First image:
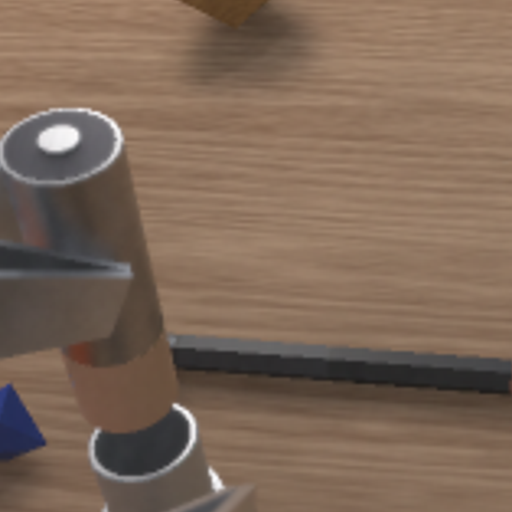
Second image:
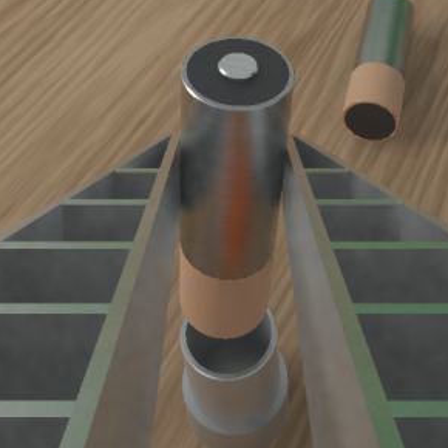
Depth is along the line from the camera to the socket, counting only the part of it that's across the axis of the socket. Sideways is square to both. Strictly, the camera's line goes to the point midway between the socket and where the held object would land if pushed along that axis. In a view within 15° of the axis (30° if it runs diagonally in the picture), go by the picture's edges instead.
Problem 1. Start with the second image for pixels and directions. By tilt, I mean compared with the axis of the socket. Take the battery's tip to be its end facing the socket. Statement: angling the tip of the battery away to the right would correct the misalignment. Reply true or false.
true

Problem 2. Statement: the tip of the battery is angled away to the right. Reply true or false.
false

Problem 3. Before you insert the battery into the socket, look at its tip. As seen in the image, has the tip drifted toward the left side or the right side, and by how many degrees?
The left side, 6 degrees
